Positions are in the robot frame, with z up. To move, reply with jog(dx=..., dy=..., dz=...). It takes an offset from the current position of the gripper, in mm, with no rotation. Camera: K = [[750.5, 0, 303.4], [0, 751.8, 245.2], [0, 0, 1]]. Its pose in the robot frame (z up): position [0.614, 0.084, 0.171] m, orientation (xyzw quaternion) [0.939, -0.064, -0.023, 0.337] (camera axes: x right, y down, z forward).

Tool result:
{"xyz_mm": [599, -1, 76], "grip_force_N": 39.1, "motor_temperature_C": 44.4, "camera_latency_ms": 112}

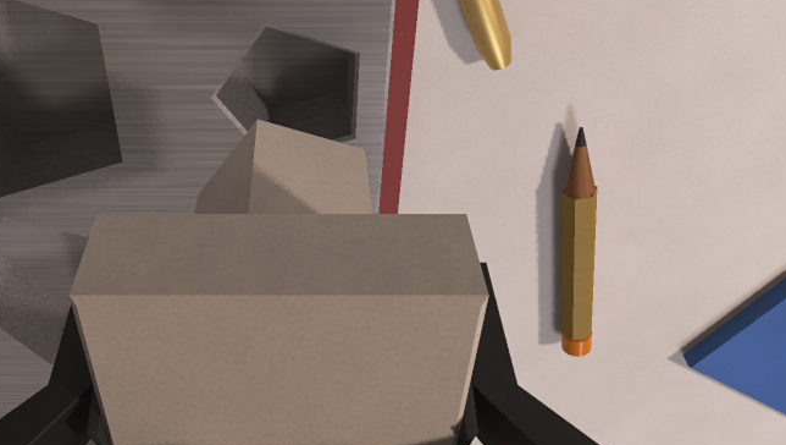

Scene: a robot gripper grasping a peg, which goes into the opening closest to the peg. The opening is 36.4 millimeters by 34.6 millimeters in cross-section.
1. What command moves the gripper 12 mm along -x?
jog(dx=-12, dy=0, dz=0)
